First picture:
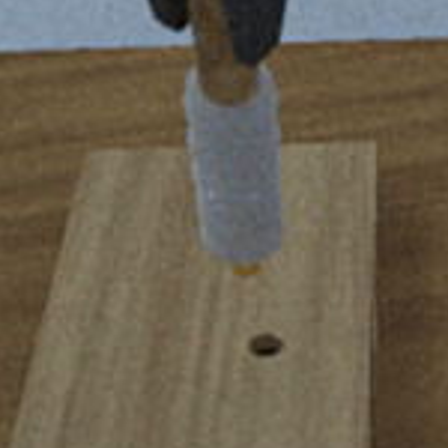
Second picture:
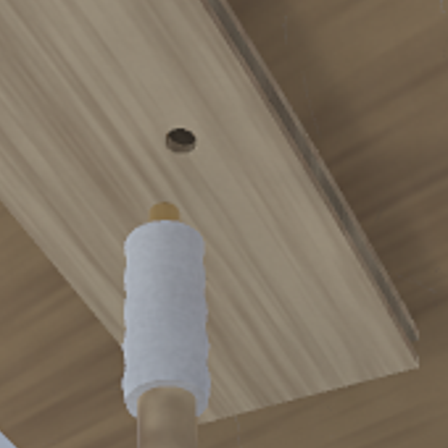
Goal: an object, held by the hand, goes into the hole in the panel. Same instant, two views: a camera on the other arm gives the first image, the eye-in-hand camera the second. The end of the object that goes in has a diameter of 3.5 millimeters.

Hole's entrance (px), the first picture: [266, 345]
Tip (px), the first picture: [246, 265]
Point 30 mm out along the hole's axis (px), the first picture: [230, 118]
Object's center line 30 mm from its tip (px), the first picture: [226, 49]
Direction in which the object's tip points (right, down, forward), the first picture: [-0.06, 0.54, 0.84]
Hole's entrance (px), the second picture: [180, 141]
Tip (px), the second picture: [164, 212]
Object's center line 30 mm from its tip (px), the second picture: [167, 438]
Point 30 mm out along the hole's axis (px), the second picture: [136, 313]
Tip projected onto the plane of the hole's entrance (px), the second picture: [180, 149]
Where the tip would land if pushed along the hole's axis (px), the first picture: [260, 351]
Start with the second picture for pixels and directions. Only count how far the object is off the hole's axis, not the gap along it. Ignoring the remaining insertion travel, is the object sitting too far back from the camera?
Yes.
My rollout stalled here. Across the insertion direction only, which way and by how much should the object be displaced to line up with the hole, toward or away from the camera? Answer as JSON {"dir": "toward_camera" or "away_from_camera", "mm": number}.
{"dir": "toward_camera", "mm": 1.2}
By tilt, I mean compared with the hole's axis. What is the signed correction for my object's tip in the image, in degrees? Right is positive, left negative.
11°
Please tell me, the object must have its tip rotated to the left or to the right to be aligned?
To the right.
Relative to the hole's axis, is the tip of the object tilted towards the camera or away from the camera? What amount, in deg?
Towards, 5 deg
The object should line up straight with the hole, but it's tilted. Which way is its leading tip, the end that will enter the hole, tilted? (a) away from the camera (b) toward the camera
b
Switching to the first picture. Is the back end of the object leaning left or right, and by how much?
Right, 3°
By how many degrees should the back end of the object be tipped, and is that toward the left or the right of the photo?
3°, toward the left.
